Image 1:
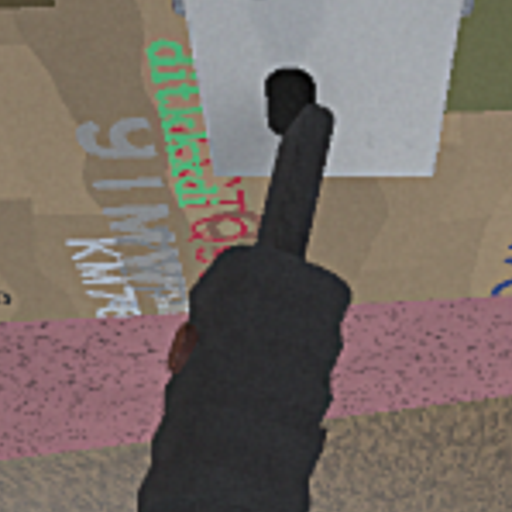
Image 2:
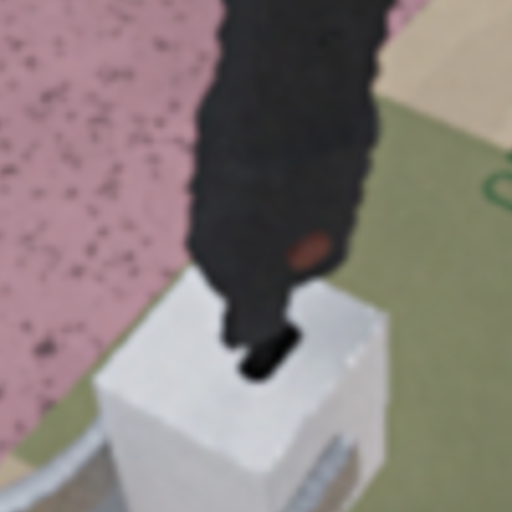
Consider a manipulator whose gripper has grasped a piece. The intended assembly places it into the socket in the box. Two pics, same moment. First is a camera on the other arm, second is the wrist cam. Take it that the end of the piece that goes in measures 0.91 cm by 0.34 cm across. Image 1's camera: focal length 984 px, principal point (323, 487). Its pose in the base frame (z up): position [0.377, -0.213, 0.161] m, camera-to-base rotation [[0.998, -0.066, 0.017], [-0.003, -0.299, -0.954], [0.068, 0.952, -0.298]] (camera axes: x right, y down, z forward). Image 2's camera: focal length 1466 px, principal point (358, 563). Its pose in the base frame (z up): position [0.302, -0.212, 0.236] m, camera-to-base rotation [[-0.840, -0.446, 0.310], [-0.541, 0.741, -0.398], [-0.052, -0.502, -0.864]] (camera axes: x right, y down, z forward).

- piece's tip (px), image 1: (307, 130)
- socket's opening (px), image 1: (291, 104)
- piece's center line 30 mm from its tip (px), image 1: (244, 402)
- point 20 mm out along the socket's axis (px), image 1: (289, 278)
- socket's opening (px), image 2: (270, 351)
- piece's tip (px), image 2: (252, 331)
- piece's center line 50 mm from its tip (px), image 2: (301, 48)
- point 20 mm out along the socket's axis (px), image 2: (260, 244)
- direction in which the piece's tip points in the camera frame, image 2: [-0.15, 0.36, 0.92]
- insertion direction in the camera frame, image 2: [0.00, 0.46, 0.89]
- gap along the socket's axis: 3.7 mm
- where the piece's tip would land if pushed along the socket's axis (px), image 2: (254, 350)
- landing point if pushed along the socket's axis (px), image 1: (307, 98)
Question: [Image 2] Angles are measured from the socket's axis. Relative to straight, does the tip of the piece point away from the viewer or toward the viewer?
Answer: away
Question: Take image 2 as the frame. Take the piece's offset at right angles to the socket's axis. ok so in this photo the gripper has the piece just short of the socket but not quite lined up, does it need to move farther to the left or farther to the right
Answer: farther to the right
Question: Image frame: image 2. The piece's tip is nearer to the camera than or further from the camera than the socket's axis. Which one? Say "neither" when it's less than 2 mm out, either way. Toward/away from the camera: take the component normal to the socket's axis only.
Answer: neither
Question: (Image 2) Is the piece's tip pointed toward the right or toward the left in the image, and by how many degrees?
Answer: Toward the left, 8°
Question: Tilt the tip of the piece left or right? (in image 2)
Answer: Right
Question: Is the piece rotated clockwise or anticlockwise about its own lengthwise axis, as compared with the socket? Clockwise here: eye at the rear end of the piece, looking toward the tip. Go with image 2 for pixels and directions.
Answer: clockwise
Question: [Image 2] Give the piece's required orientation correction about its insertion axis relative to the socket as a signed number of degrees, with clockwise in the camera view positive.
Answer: -26°
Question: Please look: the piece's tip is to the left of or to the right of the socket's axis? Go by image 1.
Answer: right
